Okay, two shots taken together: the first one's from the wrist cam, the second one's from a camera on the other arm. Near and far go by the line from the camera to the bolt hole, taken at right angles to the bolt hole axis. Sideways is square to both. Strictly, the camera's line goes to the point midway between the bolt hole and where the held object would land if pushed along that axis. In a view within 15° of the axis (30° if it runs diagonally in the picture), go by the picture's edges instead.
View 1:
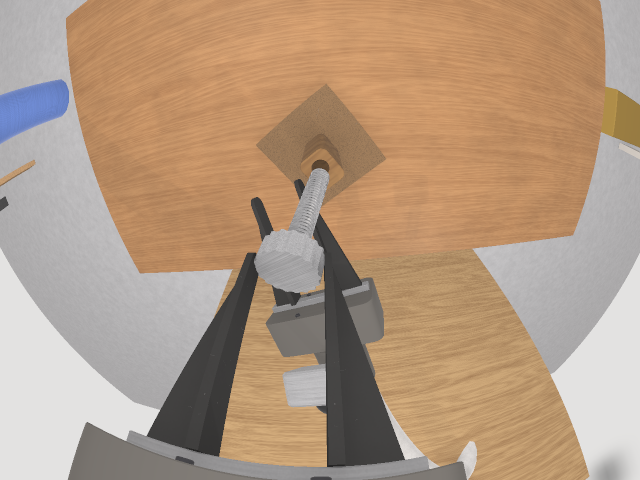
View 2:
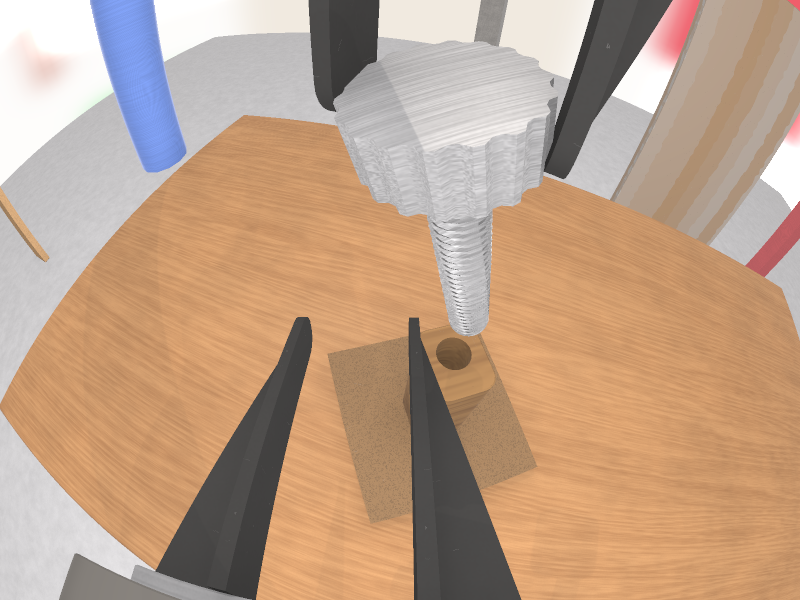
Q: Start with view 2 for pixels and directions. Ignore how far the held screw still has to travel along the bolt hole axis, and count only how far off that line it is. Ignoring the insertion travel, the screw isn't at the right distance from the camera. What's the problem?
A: It's too far from the camera.
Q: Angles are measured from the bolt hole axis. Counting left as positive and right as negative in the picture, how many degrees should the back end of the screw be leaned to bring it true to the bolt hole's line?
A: -10.5°
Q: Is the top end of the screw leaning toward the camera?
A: Yes
